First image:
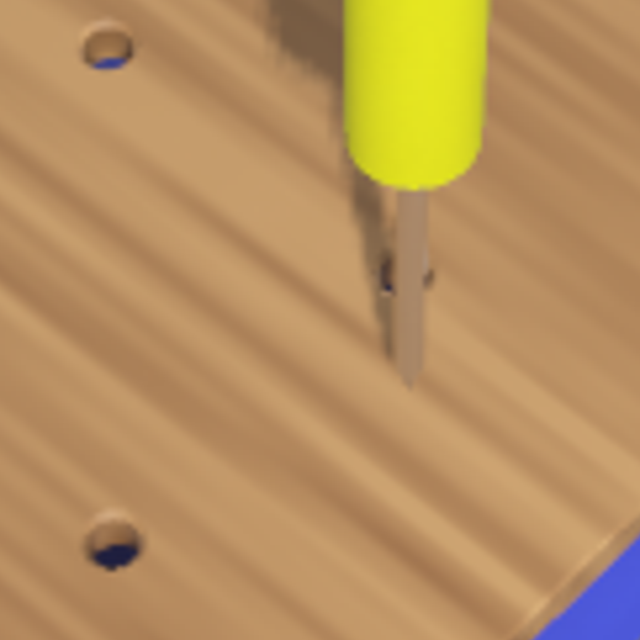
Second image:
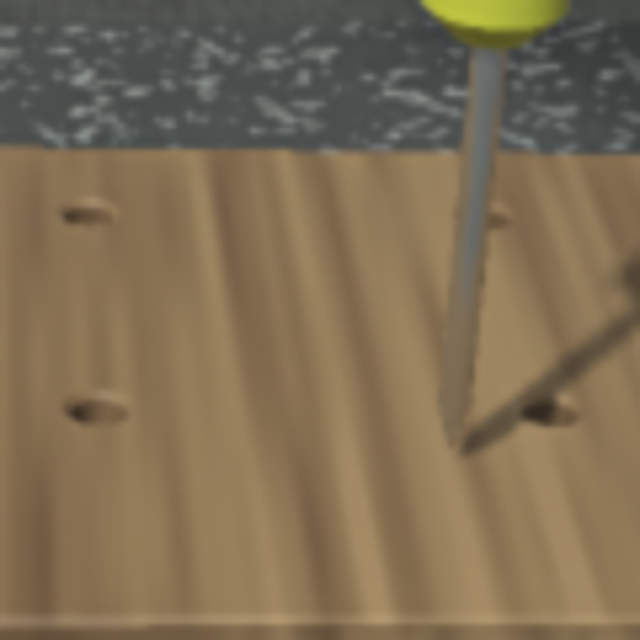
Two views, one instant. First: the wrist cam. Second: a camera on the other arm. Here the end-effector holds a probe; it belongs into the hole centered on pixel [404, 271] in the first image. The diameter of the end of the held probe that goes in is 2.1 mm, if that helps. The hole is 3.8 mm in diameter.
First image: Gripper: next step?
Shift the probe 10.7 mm farther from the camera. Then guide it straight in.

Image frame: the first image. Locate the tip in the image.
[408, 387]

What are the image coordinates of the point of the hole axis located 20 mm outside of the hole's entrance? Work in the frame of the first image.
[406, 99]

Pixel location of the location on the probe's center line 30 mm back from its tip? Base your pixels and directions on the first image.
[413, 126]

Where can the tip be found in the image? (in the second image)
[450, 445]

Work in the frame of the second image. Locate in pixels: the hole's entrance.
[549, 409]

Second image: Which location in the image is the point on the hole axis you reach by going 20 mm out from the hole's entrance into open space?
[583, 127]

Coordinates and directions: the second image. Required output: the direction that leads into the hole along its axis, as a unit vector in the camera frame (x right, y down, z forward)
[-0.04, 0.82, 0.57]

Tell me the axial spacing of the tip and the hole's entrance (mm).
1.4 mm

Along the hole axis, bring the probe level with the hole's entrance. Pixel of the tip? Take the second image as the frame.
[448, 465]

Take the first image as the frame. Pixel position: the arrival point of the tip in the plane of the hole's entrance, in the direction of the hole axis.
[408, 398]
